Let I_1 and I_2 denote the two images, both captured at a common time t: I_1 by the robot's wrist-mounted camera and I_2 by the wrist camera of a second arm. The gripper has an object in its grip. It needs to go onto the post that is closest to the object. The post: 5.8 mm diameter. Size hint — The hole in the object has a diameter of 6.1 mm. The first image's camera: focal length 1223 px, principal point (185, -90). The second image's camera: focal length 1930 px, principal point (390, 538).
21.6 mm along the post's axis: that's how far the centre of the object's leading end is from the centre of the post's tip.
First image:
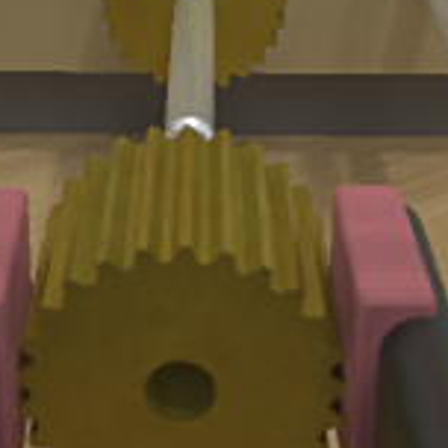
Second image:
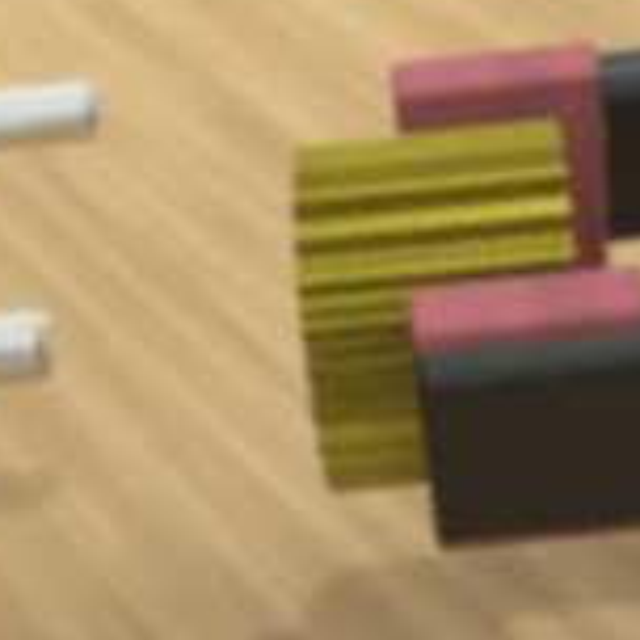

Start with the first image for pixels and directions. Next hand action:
It's lined up and straight, so push it straight on.

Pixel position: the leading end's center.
(184, 250)

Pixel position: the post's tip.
(189, 143)

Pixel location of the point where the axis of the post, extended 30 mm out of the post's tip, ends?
(183, 302)

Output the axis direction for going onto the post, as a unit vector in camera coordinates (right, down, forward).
[0.02, -0.31, 0.95]

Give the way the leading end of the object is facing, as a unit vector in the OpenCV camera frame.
[0.02, -0.30, 0.95]

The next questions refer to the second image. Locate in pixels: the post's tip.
(52, 345)

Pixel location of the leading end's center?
(316, 321)

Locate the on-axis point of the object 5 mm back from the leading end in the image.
(377, 315)

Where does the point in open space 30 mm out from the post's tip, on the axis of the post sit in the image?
(419, 311)

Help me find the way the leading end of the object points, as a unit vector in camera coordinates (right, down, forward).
[-0.99, 0.09, 0.06]

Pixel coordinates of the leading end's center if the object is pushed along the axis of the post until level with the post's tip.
(52, 346)

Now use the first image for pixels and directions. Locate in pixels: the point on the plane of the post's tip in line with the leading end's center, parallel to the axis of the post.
(188, 144)
